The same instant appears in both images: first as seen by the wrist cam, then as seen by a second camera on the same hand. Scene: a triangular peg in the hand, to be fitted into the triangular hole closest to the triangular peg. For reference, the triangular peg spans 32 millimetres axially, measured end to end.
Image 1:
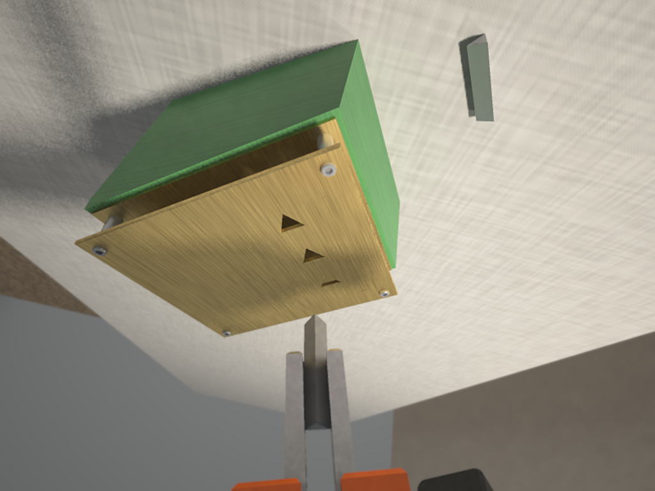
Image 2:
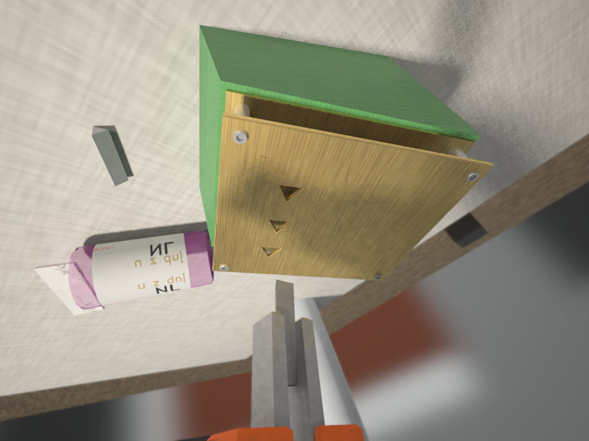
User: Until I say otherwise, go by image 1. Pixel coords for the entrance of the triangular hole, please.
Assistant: (311, 256)
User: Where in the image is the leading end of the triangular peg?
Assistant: (315, 319)
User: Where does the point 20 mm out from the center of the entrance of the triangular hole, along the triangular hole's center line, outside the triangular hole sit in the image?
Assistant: (314, 302)
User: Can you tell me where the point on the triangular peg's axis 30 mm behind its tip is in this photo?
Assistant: (316, 419)
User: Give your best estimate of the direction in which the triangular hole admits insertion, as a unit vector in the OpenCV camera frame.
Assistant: [-0.08, -0.76, 0.64]
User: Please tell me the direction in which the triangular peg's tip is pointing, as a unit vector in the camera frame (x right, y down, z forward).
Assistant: [-0.04, -0.69, 0.72]
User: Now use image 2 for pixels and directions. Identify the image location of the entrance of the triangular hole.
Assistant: (278, 225)
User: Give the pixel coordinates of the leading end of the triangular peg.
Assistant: (281, 282)
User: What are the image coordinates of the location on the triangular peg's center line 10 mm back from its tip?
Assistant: (282, 311)
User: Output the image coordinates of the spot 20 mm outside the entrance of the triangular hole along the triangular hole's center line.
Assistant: (281, 266)
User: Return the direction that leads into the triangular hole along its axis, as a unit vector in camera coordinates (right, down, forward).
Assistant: [-0.08, -0.76, 0.64]
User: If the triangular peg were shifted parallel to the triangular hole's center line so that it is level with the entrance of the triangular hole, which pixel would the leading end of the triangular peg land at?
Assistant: (278, 225)
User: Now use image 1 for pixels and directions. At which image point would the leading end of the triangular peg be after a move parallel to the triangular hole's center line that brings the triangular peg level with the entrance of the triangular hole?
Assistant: (311, 256)
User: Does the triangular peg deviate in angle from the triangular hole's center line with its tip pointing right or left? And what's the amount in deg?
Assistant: right, 2.1°
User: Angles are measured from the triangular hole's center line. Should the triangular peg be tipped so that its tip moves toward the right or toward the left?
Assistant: Its tip should move toward the left.
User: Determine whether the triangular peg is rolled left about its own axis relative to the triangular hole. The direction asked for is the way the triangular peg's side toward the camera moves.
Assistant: no
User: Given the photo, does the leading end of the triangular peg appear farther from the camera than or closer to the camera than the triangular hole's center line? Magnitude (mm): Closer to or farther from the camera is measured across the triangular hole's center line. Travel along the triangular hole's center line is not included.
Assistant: closer, 0.1 mm
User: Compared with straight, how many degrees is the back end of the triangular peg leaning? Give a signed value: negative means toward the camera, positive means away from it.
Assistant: -6.2°
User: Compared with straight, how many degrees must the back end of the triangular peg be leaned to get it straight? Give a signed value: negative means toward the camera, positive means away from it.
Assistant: +6.2°
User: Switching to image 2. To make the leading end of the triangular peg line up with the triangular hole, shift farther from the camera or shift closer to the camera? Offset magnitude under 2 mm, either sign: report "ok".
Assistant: ok
